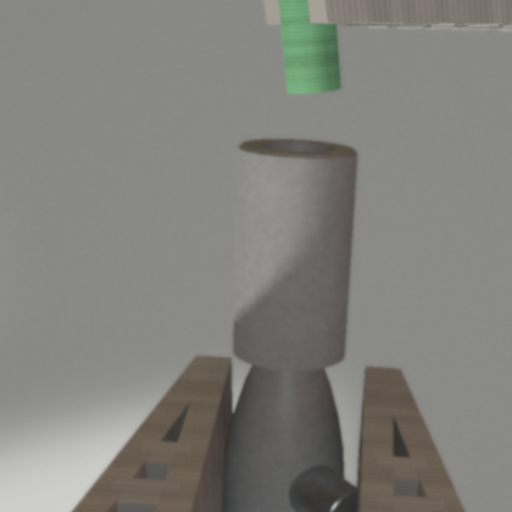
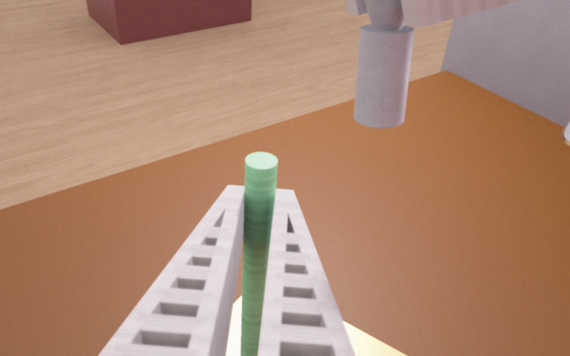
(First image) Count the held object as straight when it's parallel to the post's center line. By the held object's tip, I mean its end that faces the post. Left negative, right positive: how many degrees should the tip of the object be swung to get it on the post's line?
-8°

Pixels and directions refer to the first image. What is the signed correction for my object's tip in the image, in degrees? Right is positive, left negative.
-8°

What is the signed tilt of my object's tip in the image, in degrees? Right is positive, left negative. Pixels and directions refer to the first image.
8°

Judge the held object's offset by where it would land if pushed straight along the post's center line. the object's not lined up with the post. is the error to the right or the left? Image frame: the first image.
to the left

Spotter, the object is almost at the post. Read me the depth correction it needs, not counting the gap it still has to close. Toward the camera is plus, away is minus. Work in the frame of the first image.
-29.9 mm
